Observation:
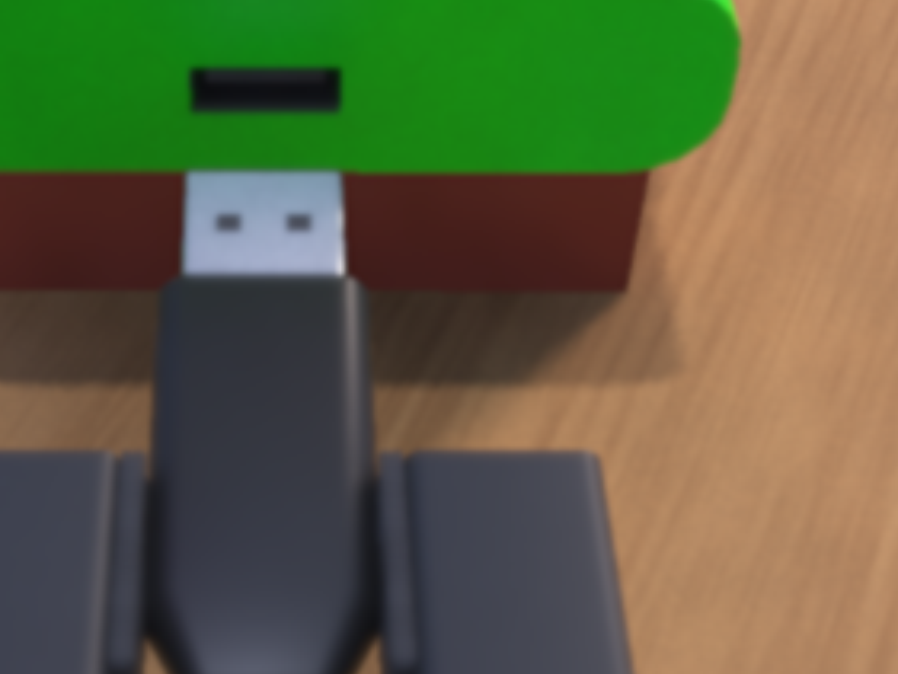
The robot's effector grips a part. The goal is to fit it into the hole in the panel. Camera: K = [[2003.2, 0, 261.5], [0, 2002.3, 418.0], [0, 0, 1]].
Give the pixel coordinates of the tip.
[263, 191]
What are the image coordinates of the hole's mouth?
[265, 90]
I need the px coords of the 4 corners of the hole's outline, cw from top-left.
[188, 66], [342, 66], [340, 114], [190, 113]
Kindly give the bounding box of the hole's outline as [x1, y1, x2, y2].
[188, 66, 342, 114]
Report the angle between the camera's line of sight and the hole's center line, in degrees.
39°
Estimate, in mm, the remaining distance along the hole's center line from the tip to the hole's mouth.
9.6 mm
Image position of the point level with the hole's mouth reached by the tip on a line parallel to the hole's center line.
[264, 113]
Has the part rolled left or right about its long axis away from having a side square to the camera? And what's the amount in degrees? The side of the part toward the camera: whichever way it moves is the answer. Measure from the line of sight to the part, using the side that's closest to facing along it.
0°
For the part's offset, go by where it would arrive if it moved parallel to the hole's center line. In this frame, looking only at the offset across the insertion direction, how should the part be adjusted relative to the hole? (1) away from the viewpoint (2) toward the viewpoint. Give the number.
2
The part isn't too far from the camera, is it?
Yes, it is.
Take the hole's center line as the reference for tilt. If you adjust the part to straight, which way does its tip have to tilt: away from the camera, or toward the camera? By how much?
Away from the camera, 3 degrees
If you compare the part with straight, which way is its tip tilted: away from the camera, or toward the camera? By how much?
Toward the camera, 3 degrees
